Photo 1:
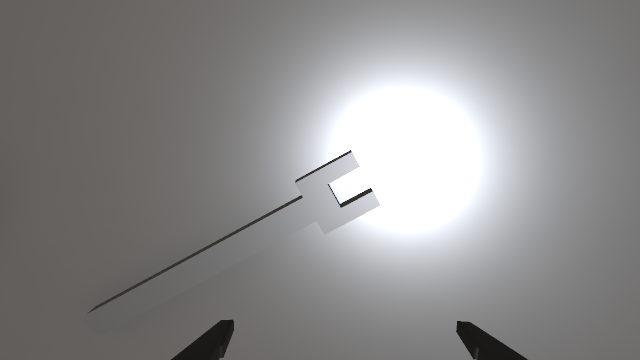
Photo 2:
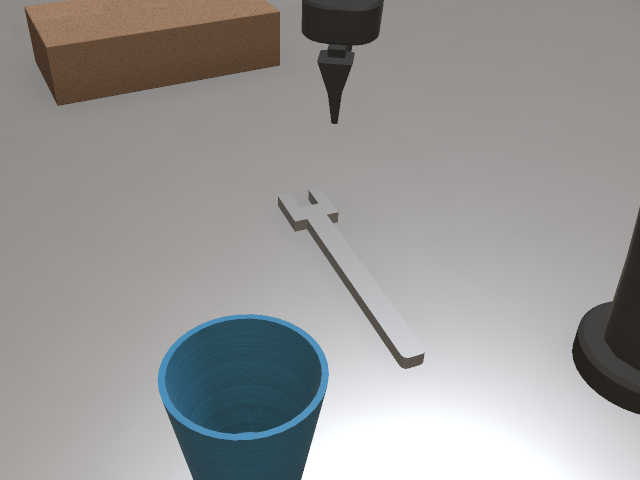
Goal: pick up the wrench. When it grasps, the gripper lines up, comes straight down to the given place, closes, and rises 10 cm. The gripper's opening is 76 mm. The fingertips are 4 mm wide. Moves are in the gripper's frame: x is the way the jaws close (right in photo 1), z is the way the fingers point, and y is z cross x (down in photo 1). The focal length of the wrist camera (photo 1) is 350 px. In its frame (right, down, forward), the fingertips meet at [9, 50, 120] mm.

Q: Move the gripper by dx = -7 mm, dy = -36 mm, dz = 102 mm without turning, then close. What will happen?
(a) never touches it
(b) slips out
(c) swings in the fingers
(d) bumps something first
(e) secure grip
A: c

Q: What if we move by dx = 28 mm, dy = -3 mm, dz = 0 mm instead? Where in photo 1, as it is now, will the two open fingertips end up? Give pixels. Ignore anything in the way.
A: [315, 317] and [537, 318]

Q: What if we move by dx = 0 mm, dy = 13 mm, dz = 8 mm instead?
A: [240, 341] and [444, 343]

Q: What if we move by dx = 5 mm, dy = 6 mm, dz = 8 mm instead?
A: [253, 325] and [460, 327]
